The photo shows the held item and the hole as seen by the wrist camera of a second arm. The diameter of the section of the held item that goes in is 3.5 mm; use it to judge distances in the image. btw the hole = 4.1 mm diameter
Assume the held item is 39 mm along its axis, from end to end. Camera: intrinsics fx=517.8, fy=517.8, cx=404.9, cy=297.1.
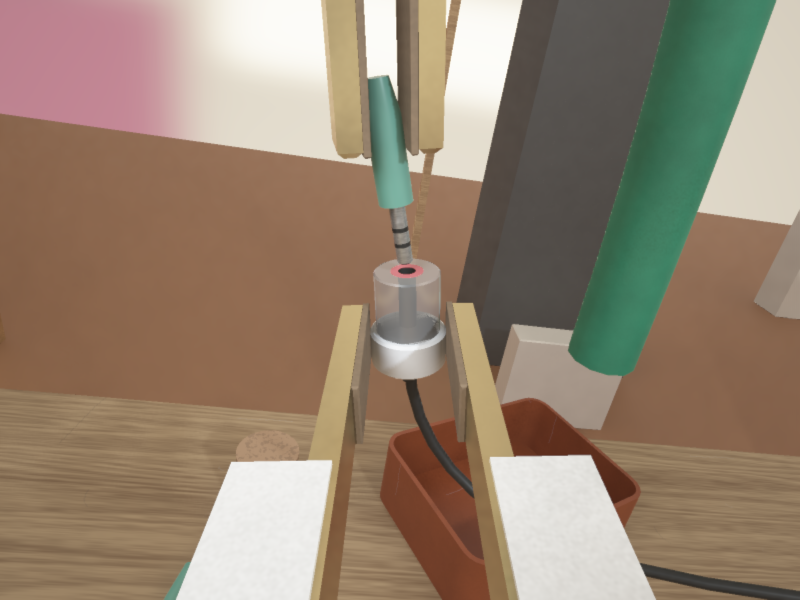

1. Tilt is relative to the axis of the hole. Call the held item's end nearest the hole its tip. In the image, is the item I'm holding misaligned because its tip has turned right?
Yes
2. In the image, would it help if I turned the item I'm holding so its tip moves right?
No
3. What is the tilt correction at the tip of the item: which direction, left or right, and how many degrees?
Left, 7°
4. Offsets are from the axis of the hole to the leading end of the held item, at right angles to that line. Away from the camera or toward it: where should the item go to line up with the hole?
Away from it
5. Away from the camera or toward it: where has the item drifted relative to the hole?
Toward it
